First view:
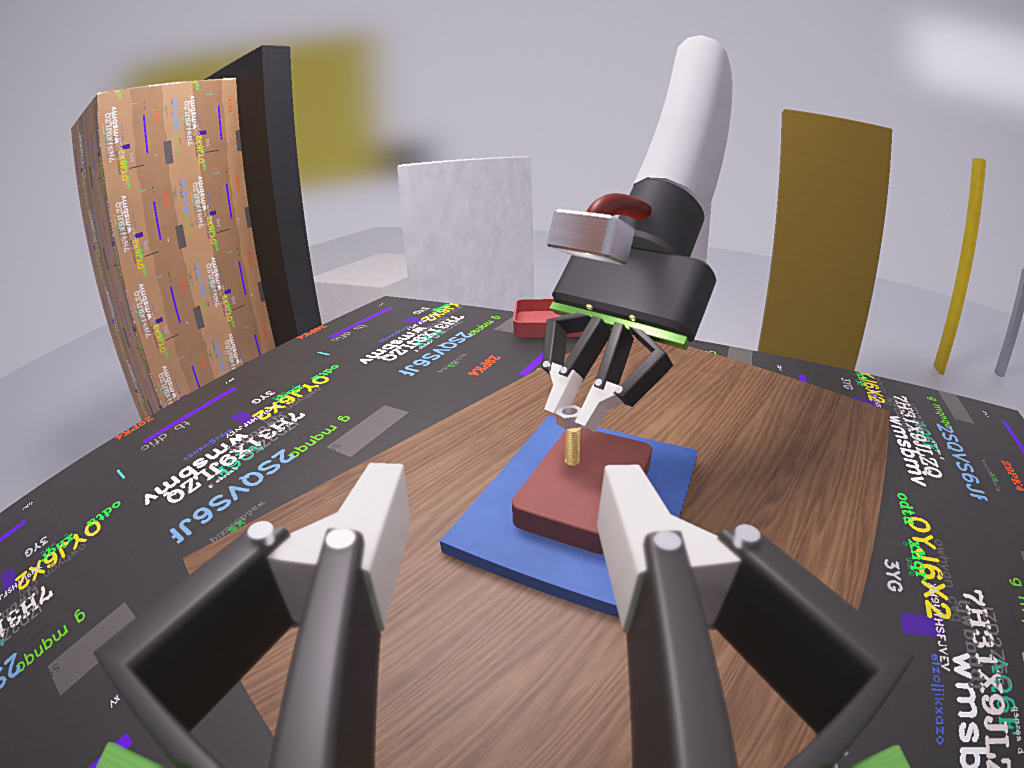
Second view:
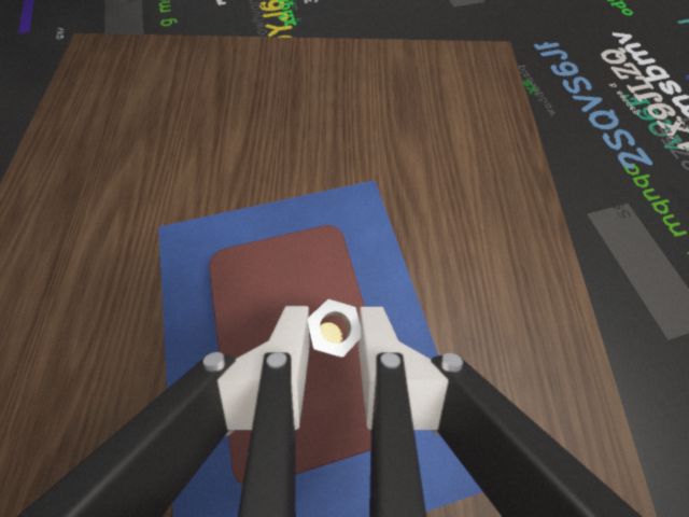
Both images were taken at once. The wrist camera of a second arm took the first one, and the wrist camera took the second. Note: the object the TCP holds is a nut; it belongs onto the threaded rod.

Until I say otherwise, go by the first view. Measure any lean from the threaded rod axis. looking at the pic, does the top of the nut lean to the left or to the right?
left

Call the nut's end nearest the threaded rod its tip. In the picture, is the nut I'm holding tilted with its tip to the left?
No

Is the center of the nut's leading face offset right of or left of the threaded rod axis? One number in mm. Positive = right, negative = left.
-2

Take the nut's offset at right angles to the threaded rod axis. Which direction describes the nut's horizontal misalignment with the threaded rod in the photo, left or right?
Left

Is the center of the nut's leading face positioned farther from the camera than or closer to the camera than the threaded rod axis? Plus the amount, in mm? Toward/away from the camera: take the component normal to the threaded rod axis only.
0 mm
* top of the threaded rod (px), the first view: (573, 428)
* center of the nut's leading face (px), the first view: (570, 422)
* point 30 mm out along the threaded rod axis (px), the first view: (575, 387)
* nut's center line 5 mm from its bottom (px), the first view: (570, 416)
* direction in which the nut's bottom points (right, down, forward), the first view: [0.12, 0.91, 0.39]
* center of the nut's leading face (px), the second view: (332, 330)
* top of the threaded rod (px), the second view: (328, 335)
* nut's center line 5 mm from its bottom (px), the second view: (334, 328)
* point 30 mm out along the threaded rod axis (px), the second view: (326, 324)
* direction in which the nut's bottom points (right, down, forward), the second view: [-0.13, 0.35, 0.93]
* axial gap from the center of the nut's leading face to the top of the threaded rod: 4 mm
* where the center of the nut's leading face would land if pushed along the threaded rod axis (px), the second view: (332, 331)
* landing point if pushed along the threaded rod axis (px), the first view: (570, 428)

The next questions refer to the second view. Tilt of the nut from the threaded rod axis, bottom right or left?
left
